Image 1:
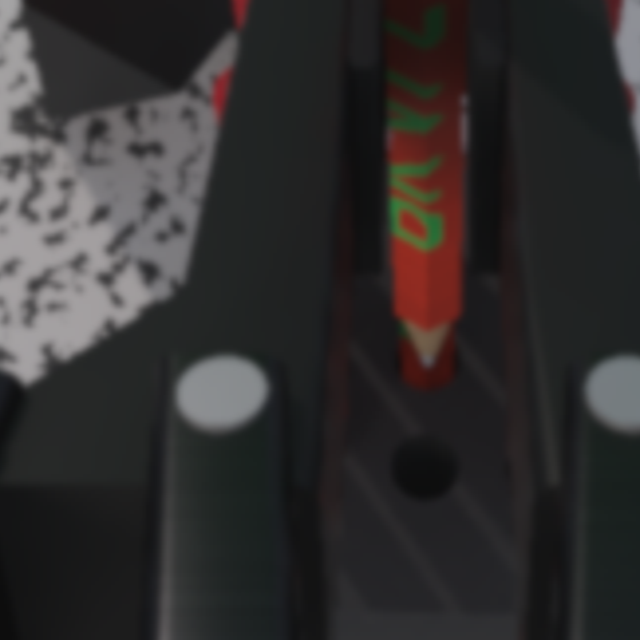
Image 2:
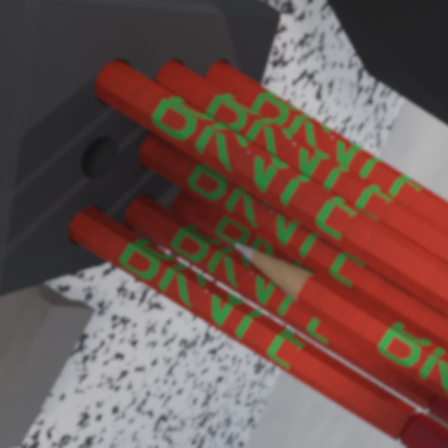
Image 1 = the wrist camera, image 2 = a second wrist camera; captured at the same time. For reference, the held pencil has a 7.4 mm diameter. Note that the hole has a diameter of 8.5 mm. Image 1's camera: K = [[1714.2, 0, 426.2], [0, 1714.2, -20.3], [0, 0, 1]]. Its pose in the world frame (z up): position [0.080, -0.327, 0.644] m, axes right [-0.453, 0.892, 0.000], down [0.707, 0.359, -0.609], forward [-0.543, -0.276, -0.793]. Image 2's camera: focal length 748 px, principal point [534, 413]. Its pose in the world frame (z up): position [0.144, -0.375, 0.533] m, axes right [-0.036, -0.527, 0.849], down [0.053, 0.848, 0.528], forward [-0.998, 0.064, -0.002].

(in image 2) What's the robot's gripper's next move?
It's lined up and straight, so push it straight in.
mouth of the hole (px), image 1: [424, 467]
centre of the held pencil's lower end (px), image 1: [428, 363]
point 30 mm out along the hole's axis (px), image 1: [424, 361]
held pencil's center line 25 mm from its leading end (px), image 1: [427, 254]
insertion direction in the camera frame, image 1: [0.00, 0.61, 0.79]
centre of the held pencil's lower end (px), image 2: [236, 245]
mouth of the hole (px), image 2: [99, 157]
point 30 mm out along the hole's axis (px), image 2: [238, 244]
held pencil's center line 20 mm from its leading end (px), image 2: [328, 302]
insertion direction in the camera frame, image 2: [-0.85, -0.53, 0.00]
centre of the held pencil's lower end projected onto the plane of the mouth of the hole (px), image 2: [99, 159]
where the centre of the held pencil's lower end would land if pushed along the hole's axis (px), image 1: [428, 466]
